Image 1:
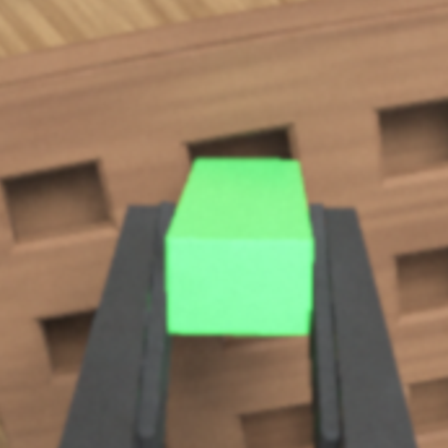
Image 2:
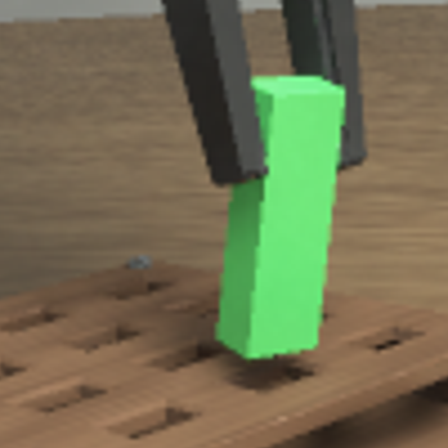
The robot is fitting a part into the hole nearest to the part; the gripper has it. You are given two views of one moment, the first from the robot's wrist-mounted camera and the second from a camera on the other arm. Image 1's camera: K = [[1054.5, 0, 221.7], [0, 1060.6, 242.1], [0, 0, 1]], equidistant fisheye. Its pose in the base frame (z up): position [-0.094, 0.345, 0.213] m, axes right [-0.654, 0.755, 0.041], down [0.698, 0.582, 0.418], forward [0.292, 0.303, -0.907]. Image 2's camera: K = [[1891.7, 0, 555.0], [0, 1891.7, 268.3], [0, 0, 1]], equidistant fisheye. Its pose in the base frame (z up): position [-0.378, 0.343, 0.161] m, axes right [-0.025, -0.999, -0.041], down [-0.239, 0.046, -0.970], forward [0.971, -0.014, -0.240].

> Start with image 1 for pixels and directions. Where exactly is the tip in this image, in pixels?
[247, 194]
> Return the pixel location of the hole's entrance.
[243, 172]
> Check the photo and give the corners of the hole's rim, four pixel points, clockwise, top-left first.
[185, 148], [288, 129], [299, 196], [198, 214]
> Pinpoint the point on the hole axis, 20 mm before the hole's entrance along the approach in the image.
[252, 226]
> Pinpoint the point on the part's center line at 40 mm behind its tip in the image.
[240, 267]
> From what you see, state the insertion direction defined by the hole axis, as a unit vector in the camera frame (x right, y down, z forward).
[-0.04, -0.42, 0.91]
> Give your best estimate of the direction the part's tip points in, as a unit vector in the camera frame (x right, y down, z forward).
[0.04, -0.24, 0.97]
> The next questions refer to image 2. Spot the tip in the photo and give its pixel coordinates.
[266, 344]
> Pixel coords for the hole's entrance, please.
[274, 374]
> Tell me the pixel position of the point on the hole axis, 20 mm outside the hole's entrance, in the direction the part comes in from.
[265, 265]
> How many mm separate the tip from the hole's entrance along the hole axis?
5.3 mm
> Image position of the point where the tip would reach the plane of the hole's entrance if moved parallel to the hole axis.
[269, 373]
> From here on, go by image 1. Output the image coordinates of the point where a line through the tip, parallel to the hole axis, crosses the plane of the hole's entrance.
[244, 180]
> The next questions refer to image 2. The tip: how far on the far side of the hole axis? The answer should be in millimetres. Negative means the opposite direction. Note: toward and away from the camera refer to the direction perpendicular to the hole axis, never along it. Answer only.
1.0
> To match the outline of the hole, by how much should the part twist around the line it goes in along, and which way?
Anticlockwise, 10°.
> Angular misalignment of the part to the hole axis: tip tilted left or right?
left
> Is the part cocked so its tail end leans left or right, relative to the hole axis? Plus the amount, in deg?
right, 10 deg
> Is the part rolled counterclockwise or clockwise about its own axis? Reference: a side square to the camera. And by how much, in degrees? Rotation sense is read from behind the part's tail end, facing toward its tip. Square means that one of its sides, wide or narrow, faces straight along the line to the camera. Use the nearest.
counterclockwise, 36 deg
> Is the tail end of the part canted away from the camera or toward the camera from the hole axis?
toward
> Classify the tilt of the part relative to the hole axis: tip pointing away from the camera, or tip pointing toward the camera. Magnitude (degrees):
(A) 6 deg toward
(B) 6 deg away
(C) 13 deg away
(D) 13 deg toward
B
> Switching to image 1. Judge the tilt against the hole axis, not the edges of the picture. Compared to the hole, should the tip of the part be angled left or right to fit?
Left.
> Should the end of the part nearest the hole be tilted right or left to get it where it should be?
left
